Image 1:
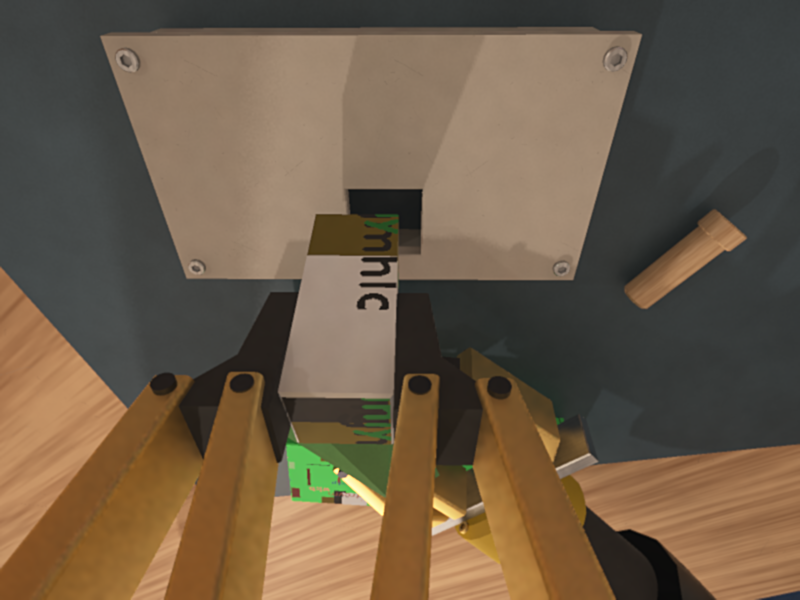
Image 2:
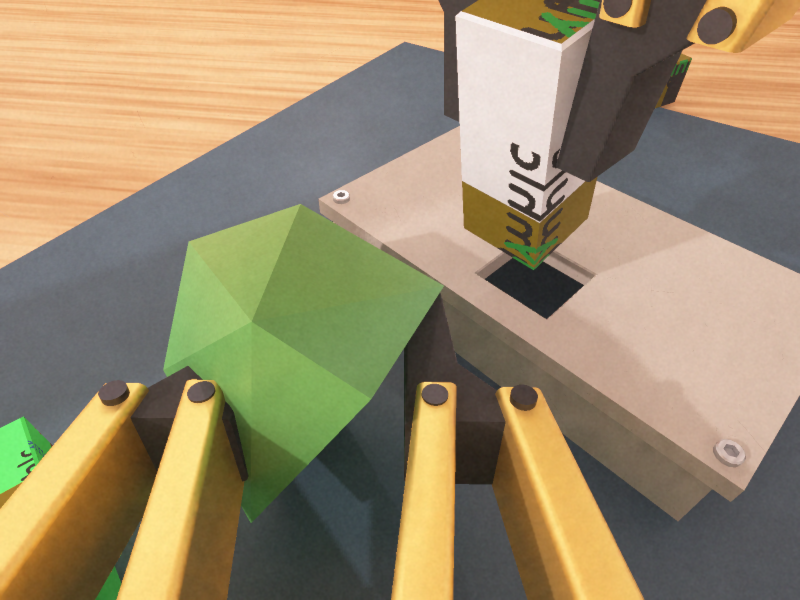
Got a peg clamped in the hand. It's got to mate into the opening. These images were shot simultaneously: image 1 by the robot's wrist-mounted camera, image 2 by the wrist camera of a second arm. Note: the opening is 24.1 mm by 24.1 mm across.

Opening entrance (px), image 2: x=535, y=273
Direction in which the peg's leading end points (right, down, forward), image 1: [0.01, -0.75, 0.66]
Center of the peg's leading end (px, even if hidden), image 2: x=524, y=225
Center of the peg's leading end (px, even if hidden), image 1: x=359, y=243
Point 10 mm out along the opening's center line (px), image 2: x=543, y=247
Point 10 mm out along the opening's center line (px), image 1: x=383, y=239

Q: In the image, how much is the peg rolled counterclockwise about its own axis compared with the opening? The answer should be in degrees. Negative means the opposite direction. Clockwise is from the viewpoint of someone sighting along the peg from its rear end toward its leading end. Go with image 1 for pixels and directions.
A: 0

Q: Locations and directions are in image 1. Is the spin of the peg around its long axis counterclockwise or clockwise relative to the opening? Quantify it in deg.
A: 0°
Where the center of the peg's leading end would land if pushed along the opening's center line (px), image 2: x=516, y=260
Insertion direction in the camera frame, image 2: [0.00, 0.69, 0.72]
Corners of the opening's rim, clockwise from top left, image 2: x=476, y=272, x=526, y=235, x=595, y=274, x=546, y=318
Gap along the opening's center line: 13 mm
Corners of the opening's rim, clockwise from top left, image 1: x=345, y=189, x=423, y=189, x=421, y=255, x=351, y=255

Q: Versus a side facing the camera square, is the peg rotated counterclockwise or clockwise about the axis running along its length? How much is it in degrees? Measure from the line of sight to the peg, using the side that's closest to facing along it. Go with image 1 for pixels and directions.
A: Counterclockwise, 8°
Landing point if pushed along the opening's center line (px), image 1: x=363, y=222
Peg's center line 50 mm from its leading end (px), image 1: x=344, y=387

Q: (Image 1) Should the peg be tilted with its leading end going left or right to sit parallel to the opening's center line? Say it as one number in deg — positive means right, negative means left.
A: +1
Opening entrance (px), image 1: x=385, y=224
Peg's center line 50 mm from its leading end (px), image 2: x=541, y=47

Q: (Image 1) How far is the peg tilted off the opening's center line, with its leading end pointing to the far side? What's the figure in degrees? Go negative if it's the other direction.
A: -11

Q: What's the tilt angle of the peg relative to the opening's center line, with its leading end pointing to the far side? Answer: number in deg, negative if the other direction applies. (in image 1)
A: -11

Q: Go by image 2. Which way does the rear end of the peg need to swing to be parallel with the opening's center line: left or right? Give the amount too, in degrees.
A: Right, 5°

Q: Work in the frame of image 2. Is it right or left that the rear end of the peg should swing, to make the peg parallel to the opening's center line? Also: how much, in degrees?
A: Right, 5°
